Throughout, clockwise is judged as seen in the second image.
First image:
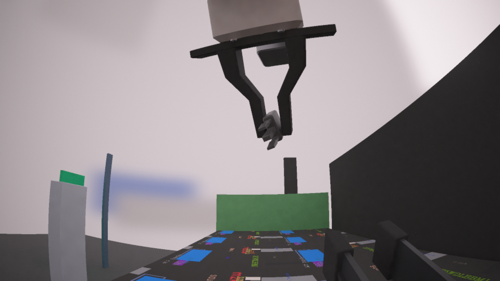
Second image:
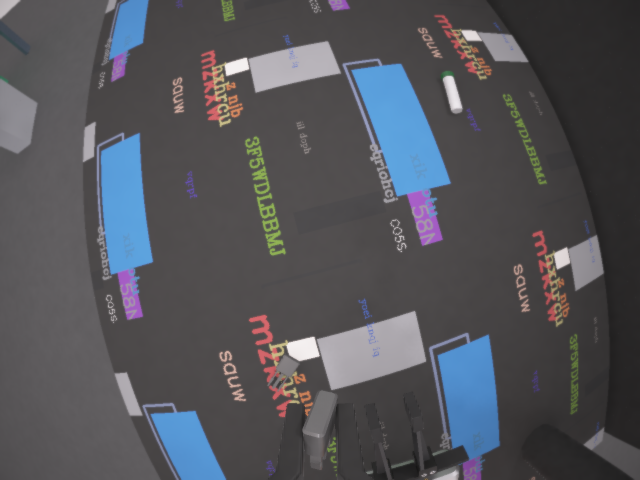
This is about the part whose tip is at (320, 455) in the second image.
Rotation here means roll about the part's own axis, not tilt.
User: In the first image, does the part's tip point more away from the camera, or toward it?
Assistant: toward
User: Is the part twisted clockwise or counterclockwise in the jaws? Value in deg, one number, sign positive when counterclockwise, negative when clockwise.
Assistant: -17
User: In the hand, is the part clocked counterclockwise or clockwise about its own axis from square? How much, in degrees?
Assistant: 17° clockwise
